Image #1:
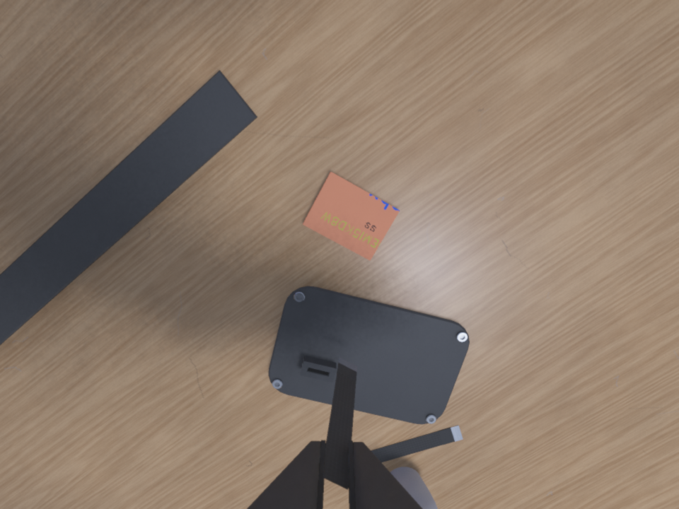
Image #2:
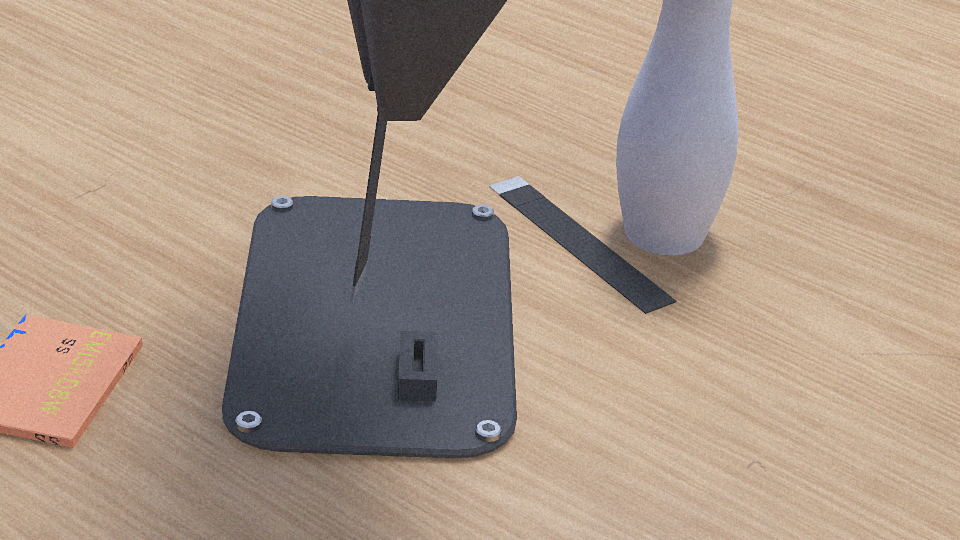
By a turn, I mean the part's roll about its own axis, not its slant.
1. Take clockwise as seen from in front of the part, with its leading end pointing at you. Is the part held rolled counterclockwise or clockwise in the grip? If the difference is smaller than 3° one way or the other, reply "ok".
Counterclockwise
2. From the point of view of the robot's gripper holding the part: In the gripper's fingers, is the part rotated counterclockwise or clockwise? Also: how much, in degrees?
Clockwise, 27°
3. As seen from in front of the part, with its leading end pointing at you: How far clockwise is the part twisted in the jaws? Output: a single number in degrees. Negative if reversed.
-27
